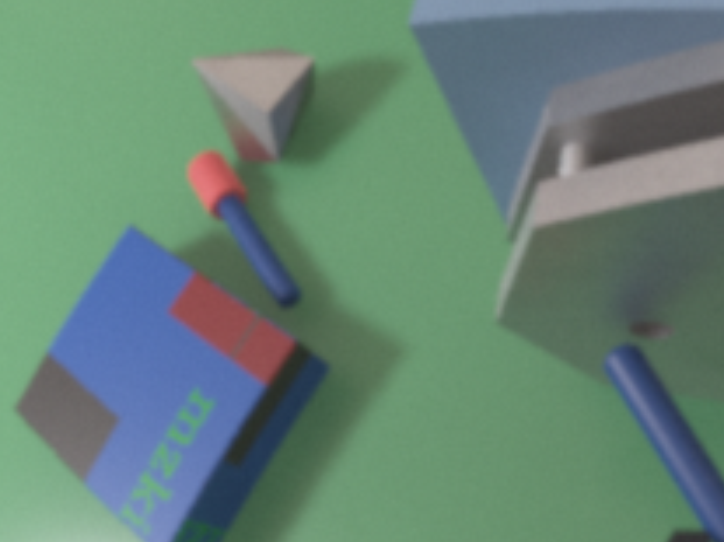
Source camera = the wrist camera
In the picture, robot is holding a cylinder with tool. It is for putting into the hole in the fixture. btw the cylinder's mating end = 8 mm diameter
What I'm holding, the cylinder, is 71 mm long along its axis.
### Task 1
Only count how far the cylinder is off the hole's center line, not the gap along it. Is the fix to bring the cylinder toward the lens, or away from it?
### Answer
Toward the lens, 4.3 mm.

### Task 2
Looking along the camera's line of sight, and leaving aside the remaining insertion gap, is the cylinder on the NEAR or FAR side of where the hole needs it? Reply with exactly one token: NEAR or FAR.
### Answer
FAR

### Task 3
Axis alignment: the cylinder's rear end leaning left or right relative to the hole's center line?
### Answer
Right

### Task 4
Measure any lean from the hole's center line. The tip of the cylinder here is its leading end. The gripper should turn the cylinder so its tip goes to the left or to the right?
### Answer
So the tip goes to the right.

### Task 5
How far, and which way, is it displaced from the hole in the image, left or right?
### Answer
6.0 mm left

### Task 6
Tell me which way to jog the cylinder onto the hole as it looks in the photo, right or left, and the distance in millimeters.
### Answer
Right, 6.0 millimeters
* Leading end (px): (618, 351)
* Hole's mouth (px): (651, 330)
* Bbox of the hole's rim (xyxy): [628, 321, 674, 338]
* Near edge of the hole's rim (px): (652, 321)
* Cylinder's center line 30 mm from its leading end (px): (701, 483)
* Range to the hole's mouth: 16.3 cm
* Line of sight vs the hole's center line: 68 degrees
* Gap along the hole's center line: 3.1 mm
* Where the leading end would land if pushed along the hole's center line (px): (619, 336)
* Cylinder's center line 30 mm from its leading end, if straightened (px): (609, 507)
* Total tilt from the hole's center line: 34 degrees
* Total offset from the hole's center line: 7.4 mm
